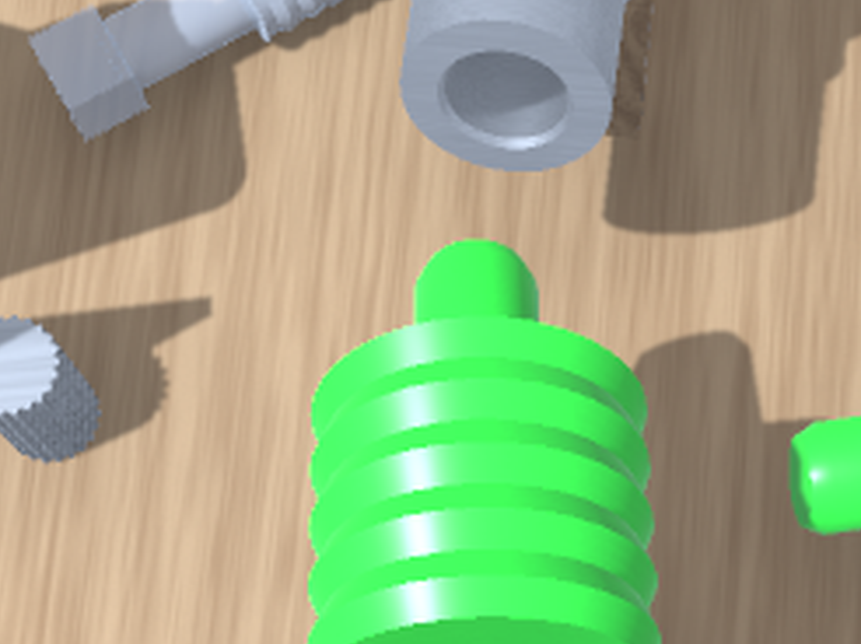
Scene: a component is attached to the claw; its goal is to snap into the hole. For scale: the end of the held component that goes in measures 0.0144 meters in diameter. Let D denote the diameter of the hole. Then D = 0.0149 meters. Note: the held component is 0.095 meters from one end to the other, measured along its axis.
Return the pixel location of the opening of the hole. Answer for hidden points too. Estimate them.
(505, 102)
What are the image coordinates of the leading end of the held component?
(476, 275)
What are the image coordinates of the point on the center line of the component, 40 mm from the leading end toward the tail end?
(482, 587)
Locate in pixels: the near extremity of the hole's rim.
(511, 57)
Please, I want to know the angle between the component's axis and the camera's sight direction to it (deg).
51°
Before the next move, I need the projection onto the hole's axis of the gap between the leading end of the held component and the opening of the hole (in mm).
22.4 mm
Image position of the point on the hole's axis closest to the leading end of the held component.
(481, 276)
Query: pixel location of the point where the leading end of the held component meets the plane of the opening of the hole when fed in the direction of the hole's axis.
(499, 101)
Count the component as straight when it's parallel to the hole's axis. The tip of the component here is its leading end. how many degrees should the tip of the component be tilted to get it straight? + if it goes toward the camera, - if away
+9°
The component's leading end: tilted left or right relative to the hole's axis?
Left
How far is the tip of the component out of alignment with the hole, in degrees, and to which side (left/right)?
8 degrees, left
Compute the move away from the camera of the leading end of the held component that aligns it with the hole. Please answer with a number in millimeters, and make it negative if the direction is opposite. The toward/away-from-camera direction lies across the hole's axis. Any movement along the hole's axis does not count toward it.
0.0
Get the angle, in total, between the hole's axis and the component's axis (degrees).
11°
